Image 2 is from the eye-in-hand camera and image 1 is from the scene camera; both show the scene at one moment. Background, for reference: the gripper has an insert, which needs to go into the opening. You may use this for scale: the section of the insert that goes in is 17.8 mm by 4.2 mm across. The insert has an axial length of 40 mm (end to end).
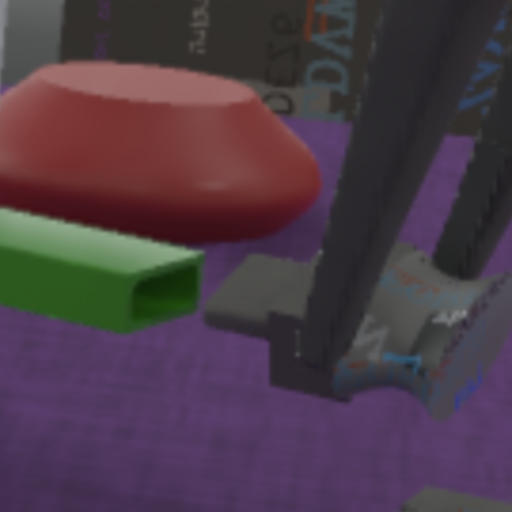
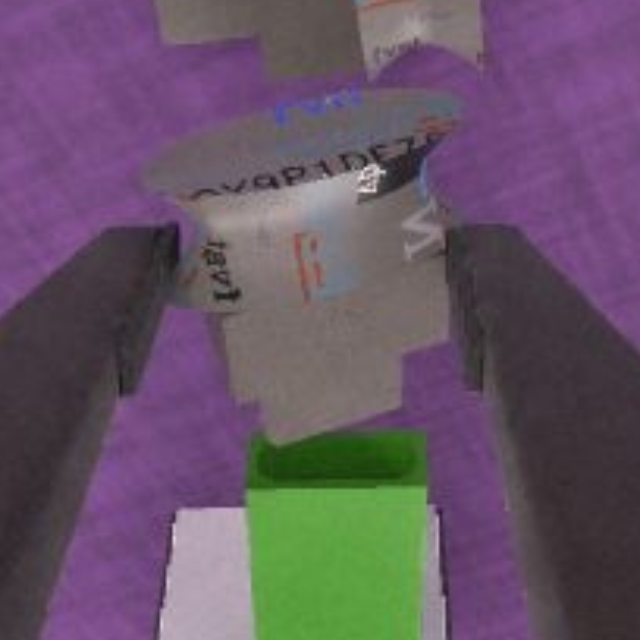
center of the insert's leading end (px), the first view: [228, 289]
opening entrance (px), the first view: [164, 293]
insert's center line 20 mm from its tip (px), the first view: [350, 316]
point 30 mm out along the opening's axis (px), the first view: [340, 333]
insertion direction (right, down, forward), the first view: [-0.87, -0.18, 0.45]
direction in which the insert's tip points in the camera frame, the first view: [-0.90, -0.18, 0.39]
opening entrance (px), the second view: [336, 459]
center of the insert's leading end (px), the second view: [334, 415]
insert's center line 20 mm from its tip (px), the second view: [322, 287]
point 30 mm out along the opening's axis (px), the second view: [335, 277]
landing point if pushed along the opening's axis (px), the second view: [335, 476]
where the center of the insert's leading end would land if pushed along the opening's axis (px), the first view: [167, 275]
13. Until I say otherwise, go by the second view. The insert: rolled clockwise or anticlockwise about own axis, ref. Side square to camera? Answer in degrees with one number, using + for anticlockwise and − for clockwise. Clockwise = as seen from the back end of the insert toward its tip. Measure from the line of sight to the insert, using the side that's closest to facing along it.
15
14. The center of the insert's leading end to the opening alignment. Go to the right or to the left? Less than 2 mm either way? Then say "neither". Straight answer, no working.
neither
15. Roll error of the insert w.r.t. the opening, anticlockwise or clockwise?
anticlockwise
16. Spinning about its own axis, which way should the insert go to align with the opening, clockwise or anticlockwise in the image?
It should go clockwise.
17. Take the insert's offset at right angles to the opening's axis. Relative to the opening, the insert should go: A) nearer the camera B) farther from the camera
B
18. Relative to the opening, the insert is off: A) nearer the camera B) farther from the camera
A
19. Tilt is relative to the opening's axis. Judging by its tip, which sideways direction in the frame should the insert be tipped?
Left
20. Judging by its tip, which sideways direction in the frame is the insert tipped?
Right
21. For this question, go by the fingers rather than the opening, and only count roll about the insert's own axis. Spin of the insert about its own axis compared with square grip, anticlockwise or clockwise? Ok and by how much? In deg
19° anticlockwise
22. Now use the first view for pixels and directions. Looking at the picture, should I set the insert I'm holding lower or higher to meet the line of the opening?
lower
